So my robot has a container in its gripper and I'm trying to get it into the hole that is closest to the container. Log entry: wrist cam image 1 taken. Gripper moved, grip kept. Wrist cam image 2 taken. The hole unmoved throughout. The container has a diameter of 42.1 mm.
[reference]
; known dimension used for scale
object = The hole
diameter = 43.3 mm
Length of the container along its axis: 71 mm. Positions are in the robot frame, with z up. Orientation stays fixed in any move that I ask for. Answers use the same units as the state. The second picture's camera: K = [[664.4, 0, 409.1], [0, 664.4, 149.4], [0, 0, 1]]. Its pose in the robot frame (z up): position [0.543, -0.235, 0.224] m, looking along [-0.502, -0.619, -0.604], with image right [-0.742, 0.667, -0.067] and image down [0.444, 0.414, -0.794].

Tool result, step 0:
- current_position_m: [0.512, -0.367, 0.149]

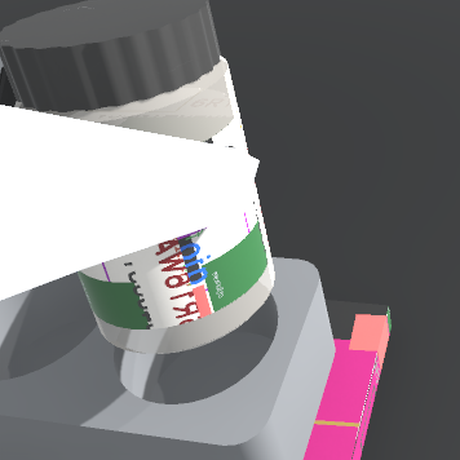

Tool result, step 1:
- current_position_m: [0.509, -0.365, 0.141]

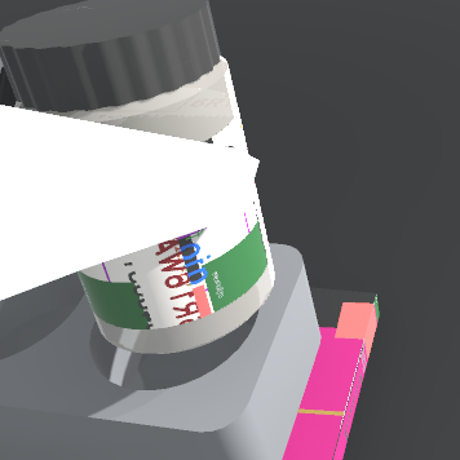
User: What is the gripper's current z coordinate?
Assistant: 0.141
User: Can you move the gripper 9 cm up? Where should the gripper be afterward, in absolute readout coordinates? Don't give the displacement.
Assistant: [0.509, -0.365, 0.231]
